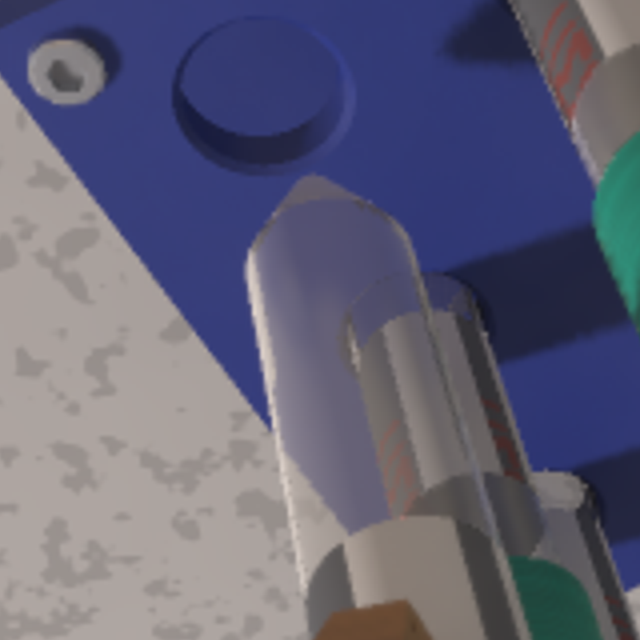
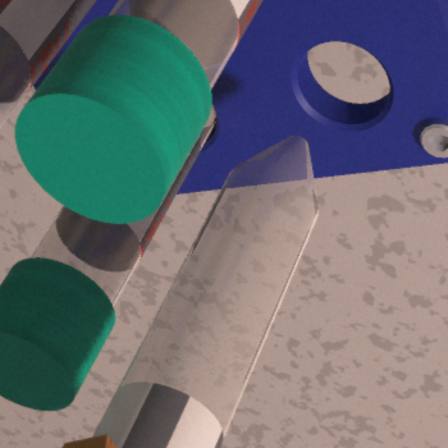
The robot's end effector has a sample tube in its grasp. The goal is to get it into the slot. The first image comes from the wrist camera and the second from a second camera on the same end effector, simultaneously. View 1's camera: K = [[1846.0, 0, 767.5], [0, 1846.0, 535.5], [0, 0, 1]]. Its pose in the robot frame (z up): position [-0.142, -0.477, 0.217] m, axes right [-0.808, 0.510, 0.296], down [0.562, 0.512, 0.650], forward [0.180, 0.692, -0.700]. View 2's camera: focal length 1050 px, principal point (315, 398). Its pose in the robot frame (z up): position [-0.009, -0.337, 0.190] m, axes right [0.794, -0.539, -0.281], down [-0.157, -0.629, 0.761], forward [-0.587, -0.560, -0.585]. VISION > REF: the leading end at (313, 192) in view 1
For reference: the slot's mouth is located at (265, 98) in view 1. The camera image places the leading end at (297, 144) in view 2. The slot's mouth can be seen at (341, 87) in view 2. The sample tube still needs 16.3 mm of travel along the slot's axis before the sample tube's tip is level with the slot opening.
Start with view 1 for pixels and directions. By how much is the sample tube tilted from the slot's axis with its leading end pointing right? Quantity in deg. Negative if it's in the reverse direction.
0
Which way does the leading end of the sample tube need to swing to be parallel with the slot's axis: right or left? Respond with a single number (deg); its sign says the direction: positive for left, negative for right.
0
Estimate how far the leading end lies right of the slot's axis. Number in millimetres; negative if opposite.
2.3
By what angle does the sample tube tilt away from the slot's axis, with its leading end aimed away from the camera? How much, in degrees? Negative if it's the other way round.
0
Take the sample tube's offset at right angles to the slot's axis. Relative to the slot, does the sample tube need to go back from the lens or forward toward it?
Forward toward the lens, 0.9 mm.
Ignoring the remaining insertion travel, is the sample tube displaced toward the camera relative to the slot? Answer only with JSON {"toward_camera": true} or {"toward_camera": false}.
{"toward_camera": false}
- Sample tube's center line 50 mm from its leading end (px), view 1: (402, 564)
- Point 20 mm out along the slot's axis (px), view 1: (289, 210)
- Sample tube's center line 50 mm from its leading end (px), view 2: (176, 401)
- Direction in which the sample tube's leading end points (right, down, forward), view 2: [0.28, -0.76, 0.58]
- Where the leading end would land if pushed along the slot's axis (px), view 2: (327, 80)
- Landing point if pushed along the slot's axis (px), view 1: (292, 102)
